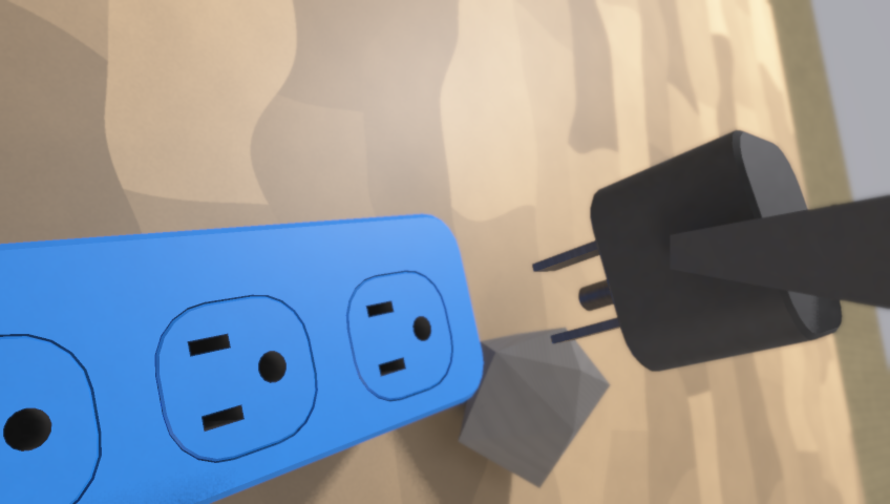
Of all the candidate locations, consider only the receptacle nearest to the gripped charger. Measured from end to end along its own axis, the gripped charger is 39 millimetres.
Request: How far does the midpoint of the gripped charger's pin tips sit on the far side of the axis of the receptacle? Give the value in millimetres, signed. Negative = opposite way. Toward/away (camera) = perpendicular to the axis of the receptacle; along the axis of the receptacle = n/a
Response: +3.3
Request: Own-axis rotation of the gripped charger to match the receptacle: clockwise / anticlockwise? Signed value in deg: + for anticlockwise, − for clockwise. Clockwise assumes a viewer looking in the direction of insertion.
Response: +5
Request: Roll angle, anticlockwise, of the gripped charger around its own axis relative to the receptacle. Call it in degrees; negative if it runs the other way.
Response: -5
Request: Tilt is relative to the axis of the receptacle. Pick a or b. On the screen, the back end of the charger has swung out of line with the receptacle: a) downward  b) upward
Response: b
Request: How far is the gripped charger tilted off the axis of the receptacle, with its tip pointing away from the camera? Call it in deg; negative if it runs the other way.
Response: -1
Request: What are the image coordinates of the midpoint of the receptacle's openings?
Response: (403, 333)
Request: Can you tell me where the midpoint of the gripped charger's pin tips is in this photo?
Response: (566, 301)
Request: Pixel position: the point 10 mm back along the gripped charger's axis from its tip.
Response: (614, 286)
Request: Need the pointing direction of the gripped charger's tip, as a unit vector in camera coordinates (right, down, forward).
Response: [-0.69, 0.30, 0.65]
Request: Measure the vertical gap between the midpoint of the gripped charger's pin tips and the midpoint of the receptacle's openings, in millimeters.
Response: 41.6
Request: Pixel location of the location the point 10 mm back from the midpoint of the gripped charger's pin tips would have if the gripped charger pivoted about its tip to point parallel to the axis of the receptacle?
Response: (615, 292)
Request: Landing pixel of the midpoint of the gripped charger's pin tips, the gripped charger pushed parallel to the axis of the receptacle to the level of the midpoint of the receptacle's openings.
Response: (413, 329)
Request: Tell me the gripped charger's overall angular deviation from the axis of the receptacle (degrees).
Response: 6
